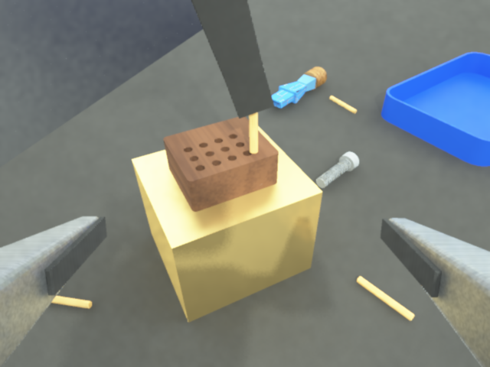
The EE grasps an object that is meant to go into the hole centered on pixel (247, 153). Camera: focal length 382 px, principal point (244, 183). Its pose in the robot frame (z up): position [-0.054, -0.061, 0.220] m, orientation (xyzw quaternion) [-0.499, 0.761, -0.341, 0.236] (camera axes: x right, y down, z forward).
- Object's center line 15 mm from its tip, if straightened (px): (253, 129)
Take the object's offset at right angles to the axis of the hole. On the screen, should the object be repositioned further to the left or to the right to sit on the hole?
It should be repositioned further to the left.
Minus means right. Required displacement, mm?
4 mm
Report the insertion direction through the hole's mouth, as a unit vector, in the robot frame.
[0.00, 0.00, -1.00]
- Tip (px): (253, 152)
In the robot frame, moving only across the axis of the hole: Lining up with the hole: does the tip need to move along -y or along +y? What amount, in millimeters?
3 mm +y
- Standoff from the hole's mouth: 0 mm
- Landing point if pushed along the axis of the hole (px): (253, 152)
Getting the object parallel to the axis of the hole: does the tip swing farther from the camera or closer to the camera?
Farther
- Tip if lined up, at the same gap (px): (247, 152)
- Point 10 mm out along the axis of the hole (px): (247, 137)
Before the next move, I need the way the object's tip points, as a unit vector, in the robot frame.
[-0.08, 0.03, -1.00]
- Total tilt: 5°
